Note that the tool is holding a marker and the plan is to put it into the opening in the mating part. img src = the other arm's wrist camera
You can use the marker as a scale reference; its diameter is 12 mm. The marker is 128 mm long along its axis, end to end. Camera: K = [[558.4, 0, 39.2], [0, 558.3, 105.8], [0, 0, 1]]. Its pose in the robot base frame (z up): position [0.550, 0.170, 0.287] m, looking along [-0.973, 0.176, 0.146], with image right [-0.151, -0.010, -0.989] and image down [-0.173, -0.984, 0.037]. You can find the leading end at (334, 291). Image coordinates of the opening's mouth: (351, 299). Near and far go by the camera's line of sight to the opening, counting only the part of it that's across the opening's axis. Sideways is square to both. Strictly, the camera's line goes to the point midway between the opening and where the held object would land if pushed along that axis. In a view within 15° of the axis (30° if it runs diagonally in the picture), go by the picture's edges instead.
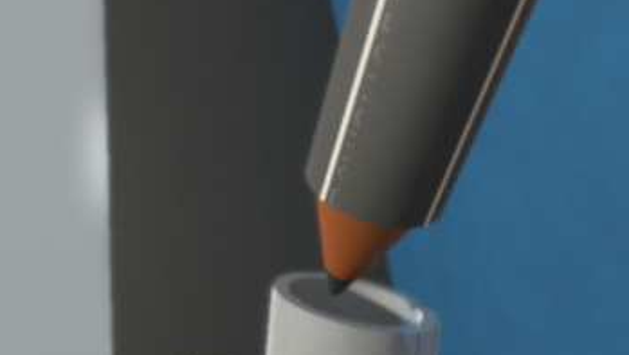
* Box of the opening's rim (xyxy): [288, 277, 421, 326]
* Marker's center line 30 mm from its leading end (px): (421, 44)
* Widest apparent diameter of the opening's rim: 137 px
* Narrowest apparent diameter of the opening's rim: 38 px
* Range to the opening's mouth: 7.5 cm
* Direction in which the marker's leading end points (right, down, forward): [0.02, 0.86, 0.51]
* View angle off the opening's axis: 71 deg
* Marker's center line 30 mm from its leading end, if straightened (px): (360, 20)
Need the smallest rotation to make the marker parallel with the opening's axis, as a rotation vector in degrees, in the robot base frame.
[0, 3, 27]
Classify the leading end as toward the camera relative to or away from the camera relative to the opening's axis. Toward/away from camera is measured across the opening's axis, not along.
Toward
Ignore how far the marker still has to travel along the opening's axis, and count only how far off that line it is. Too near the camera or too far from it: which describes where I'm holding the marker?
Too near the camera.
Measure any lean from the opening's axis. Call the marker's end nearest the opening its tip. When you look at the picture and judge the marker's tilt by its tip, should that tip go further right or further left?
The tip should go further right.
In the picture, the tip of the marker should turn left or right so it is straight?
right
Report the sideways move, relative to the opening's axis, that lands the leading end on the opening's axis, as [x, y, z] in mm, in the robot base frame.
[-0.6, -0.1, -2.0]
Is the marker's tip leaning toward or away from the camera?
It's leaning away from the camera.
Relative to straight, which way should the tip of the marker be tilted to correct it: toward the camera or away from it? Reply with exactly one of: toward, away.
toward
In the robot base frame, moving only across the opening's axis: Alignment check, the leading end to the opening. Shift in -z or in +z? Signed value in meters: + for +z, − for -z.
-0.0020
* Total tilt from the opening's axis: 27 deg
